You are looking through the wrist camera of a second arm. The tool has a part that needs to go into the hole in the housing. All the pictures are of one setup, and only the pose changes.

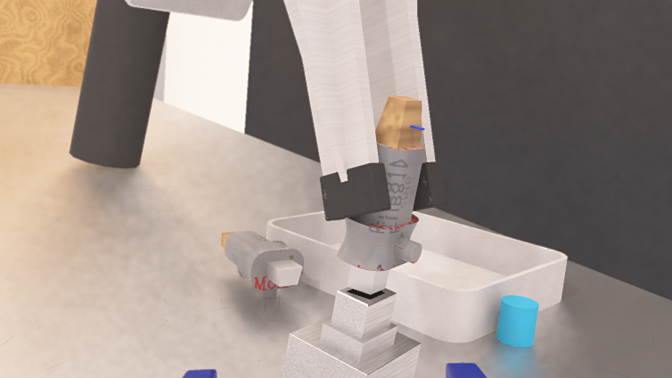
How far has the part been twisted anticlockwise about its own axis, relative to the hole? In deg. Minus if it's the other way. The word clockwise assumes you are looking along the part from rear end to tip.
0.0

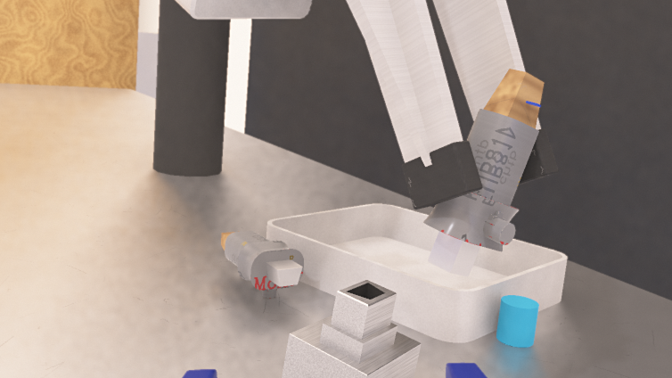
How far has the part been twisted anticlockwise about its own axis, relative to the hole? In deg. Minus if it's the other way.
-17.2

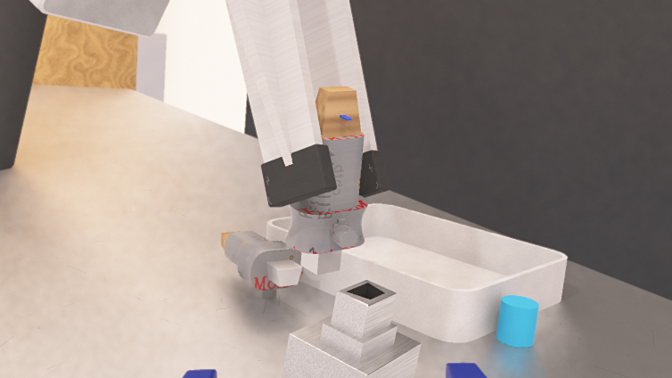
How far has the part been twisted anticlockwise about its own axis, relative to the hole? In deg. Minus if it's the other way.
-22.5

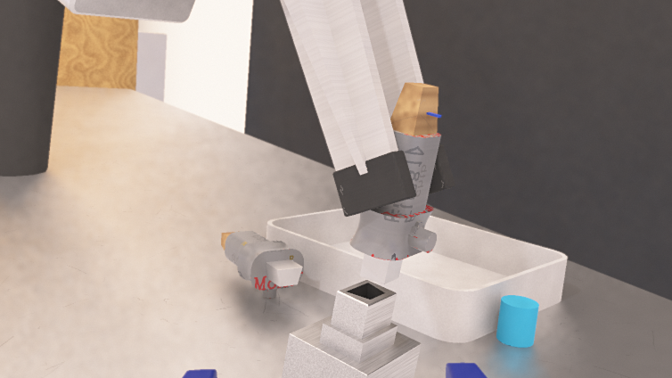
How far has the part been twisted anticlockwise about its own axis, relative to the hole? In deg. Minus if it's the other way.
0.1

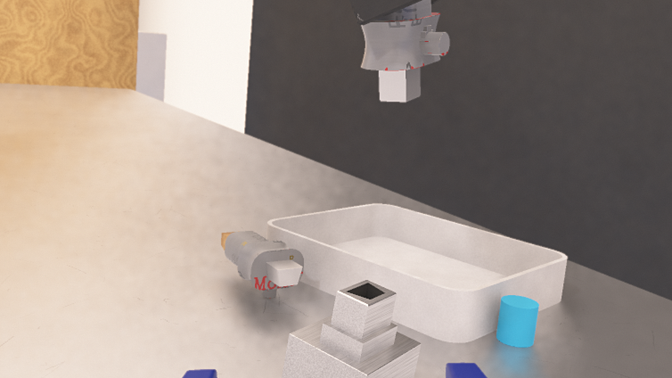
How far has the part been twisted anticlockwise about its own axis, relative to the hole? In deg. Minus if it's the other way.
1.5

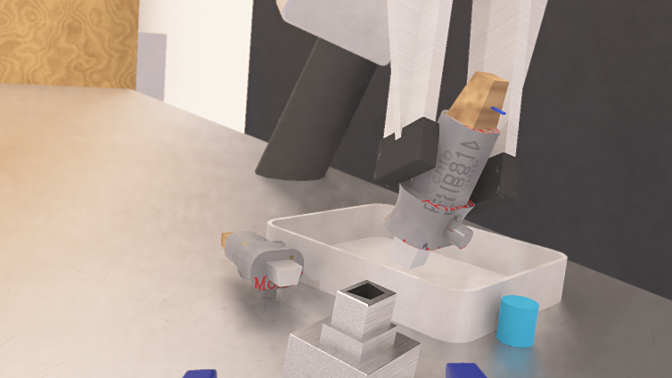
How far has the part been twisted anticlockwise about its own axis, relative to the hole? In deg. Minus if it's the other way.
-3.6
